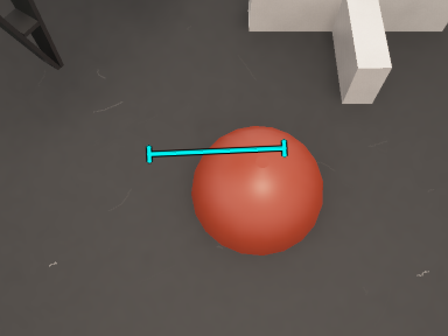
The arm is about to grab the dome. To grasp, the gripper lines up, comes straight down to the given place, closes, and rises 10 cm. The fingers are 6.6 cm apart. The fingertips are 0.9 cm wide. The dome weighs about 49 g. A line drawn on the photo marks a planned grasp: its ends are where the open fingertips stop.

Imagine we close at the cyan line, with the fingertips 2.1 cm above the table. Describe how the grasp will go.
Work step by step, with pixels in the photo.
Open fingertips: [149, 154] and [284, 148]
Way in: a finger hits the dome at [288, 147].
Answer: A finger hits the dome on the way in.
